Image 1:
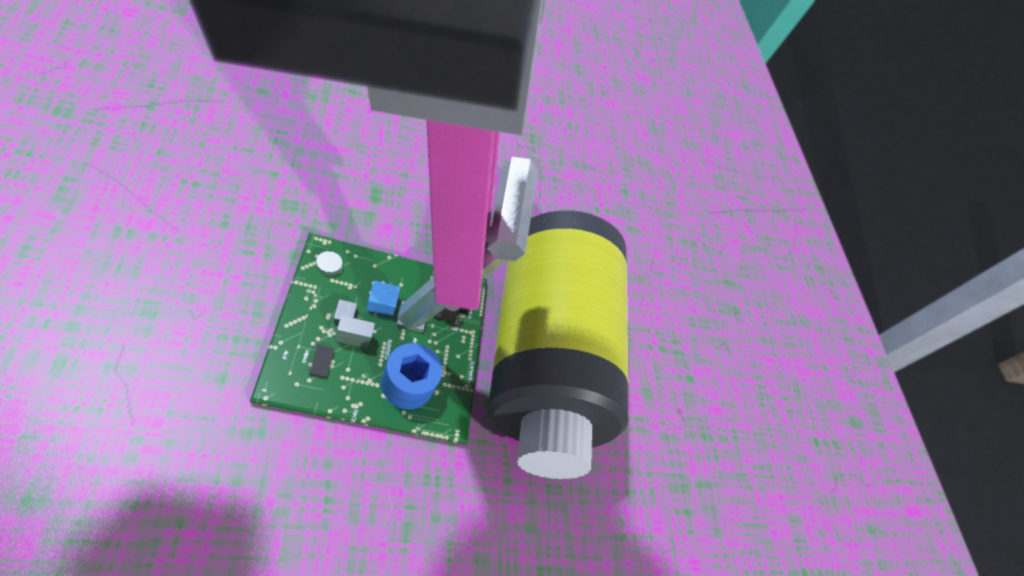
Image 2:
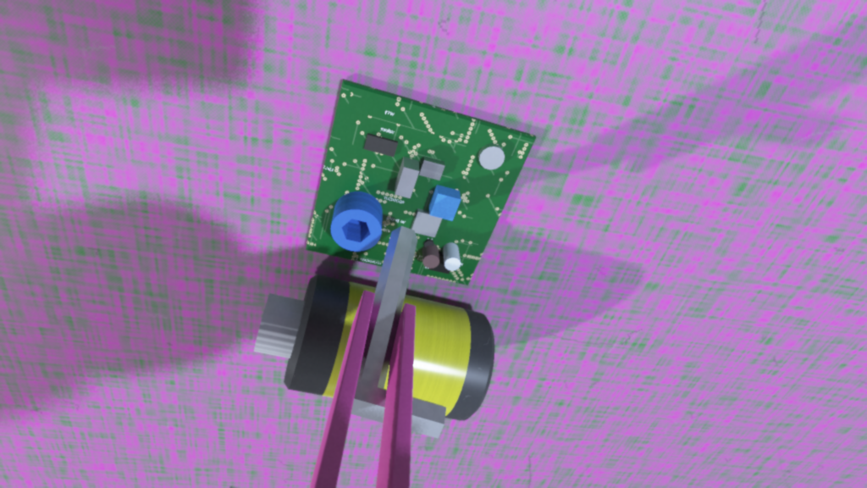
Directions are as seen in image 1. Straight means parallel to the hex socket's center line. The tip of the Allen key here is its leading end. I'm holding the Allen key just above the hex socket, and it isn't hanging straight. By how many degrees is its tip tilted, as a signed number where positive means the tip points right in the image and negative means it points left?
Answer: -15°
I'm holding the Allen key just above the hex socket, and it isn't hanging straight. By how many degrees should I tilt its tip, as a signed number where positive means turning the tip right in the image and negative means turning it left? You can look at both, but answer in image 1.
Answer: 15°
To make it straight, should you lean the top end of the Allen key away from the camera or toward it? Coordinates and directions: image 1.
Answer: away
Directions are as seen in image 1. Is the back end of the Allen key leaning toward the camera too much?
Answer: Yes
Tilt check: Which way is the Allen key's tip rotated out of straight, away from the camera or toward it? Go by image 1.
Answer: The tip is rotated 5° away from the camera.
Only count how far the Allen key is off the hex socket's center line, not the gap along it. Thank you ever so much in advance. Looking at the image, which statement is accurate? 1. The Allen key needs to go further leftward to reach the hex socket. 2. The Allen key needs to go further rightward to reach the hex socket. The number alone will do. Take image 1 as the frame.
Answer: 2
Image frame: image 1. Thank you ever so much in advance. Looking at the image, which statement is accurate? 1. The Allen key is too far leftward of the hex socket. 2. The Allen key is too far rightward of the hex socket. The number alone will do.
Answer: 1
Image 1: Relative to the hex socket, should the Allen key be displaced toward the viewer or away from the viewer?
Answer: Toward the viewer
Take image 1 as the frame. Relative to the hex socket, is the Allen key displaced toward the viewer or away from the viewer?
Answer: Away from the viewer
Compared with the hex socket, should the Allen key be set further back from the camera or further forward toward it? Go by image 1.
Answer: Further forward
